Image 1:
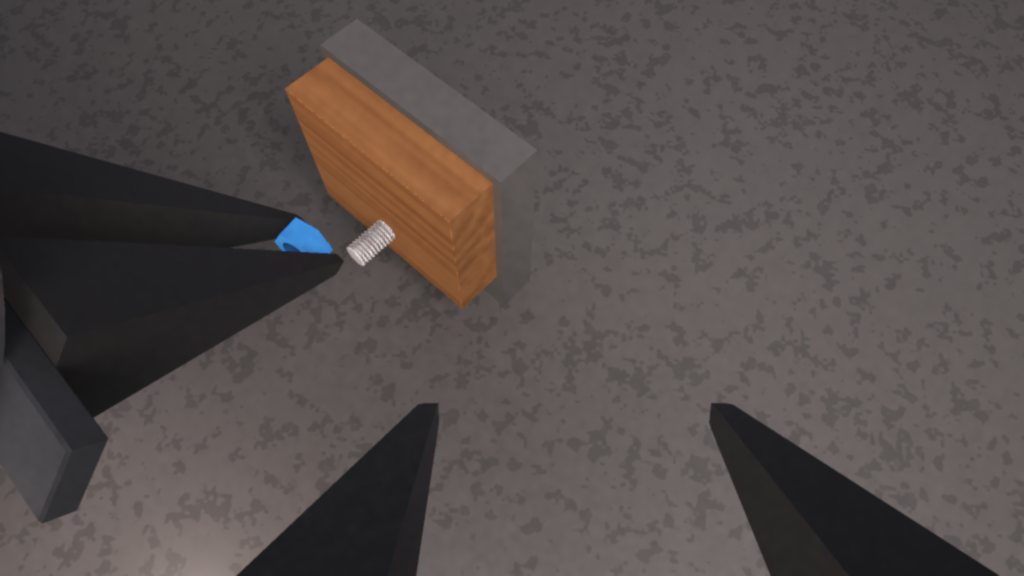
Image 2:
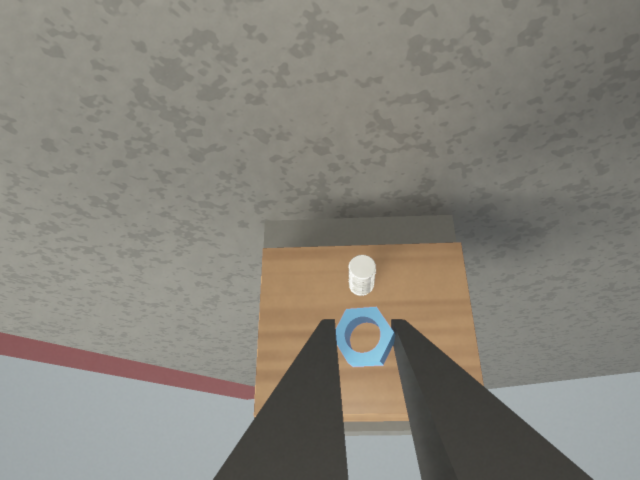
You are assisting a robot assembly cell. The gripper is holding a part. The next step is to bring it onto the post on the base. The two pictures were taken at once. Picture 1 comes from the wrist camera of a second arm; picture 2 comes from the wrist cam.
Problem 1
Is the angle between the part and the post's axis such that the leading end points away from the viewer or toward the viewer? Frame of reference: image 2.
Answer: Away
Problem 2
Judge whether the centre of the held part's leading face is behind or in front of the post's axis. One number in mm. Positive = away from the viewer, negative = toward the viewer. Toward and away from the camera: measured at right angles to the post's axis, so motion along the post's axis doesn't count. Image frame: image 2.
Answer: -24.0
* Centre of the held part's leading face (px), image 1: (312, 236)
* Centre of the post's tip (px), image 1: (354, 256)
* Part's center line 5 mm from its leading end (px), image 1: (300, 249)
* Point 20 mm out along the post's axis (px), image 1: (304, 299)
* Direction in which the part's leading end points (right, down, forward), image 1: [0.51, -0.73, 0.45]
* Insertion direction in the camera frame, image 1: [0.67, -0.66, 0.33]
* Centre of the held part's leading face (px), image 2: (367, 339)
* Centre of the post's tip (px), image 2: (362, 266)
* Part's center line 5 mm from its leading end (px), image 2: (363, 335)
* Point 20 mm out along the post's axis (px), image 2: (364, 233)
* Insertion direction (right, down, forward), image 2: [0.05, 0.46, 0.89]
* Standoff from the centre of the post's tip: 9.4 mm
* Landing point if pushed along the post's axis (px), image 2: (365, 349)
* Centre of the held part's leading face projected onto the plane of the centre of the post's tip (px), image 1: (337, 215)
